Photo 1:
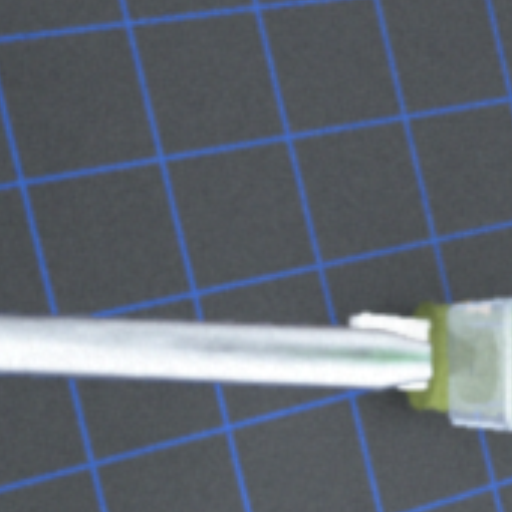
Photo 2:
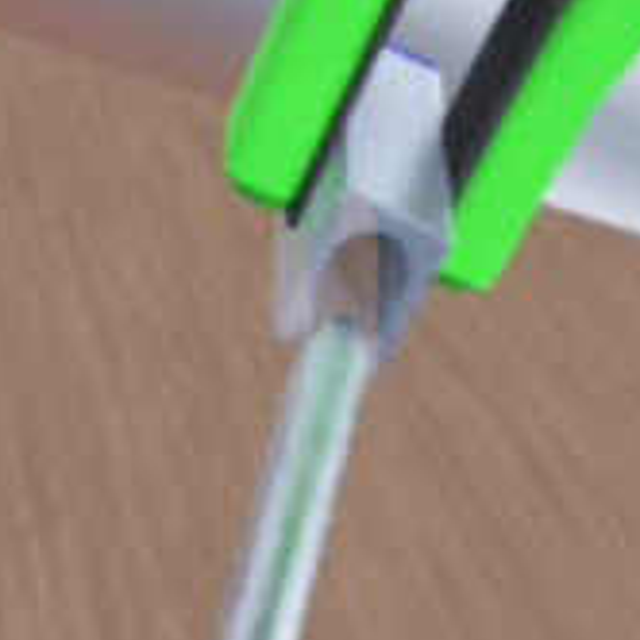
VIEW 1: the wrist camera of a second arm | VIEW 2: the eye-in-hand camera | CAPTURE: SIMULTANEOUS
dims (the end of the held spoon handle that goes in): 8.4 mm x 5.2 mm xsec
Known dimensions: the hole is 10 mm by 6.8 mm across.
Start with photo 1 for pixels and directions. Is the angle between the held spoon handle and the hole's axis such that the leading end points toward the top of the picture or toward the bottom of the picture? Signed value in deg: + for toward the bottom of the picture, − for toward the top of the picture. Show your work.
Leading end at (429, 361)
30 mm back along its center line: (67, 347)
If it were straight, that would be at (58, 364)
The difference has a component of 18.0 px toward the top of the picture
At about 12.6 px/mm, that's 18.0 / 12.6 = 1.4 mm
Its rear end leans asin(1.4 / 30) = 3° that way, so its leading end points toward the bottom of the picture
So: 3
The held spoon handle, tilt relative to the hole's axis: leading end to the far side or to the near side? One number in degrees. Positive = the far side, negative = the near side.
-17
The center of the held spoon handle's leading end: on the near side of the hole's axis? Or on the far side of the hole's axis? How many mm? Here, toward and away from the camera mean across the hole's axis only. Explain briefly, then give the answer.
Photo 1: leading end at (429, 361), hole at (475, 364)
Photo 2: leading end at (336, 339), hole at (358, 289)
Let g be the gap along the axis, d the offset away from photo 1's camera, and s the offset downward in photo 1
s ≈ -0.3 mm
In photo 1 it looks 3.8 mm out along the axis: 0.93 g + 0.37 d = 3.8
In photo 2 it looks 3.7 mm out along the axis: 0.43 g + 0.8 d + 0.42 s = 3.7
Solving: g = 2.8 mm, d = 3.3 mm
So: far side, 3.3 mm
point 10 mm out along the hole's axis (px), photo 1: (358, 365)
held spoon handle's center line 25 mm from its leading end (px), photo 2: (273, 569)
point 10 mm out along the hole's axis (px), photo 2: (358, 348)
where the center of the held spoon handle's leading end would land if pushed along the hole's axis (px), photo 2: (337, 323)
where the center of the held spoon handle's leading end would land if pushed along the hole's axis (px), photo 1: (460, 361)
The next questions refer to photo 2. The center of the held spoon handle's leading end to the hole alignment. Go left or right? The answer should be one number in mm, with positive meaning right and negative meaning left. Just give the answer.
1.7
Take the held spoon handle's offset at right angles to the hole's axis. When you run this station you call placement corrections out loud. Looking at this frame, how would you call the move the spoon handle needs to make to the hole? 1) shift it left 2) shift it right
2
